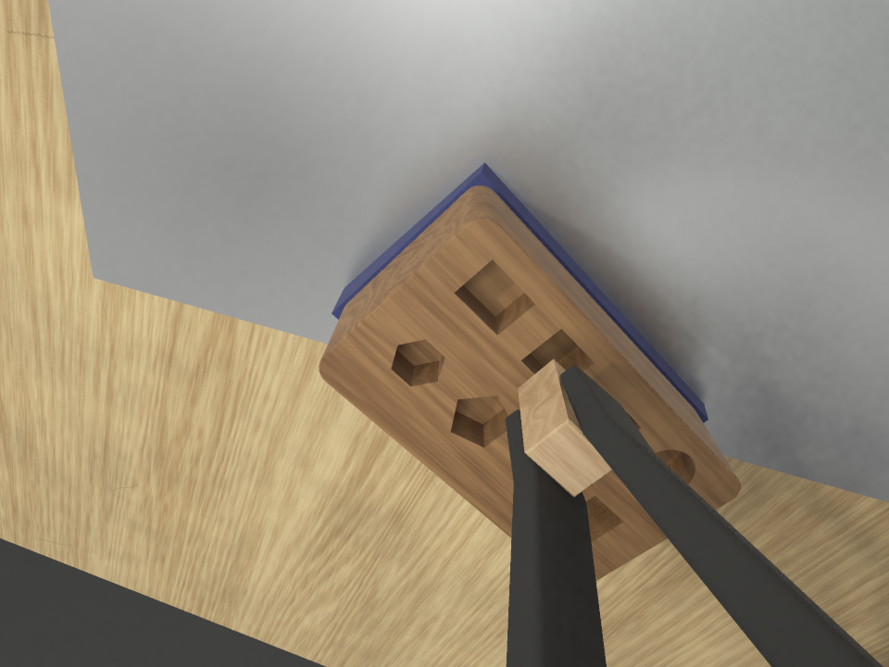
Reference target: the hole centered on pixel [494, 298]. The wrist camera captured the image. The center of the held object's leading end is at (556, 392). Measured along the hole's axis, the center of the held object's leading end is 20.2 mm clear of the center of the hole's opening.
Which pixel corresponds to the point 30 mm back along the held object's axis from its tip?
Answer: (571, 458)
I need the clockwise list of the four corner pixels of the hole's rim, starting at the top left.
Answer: (454, 292), (492, 259), (535, 304), (497, 335)
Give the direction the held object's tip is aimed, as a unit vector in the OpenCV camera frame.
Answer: [0.07, -0.39, 0.92]
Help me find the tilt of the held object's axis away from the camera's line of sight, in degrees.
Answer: 30°
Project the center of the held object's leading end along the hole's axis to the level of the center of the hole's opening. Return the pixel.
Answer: (547, 357)
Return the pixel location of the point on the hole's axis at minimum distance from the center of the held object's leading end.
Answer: (498, 329)
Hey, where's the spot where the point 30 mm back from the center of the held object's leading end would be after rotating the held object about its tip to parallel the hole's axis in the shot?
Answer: (574, 464)
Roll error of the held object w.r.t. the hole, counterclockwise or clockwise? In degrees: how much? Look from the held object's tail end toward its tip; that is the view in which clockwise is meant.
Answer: counterclockwise, 2°
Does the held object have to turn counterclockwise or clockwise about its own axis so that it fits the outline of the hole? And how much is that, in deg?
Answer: clockwise, 2°
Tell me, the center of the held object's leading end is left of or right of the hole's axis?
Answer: right
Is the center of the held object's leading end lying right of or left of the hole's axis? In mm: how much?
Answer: right, 11.5 mm
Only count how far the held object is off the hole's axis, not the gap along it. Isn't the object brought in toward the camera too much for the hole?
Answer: No
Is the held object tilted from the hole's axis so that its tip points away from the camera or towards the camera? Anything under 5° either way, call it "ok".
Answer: ok
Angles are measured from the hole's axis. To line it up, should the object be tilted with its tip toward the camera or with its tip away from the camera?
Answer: Tilt it 3° with its tip toward the camera.
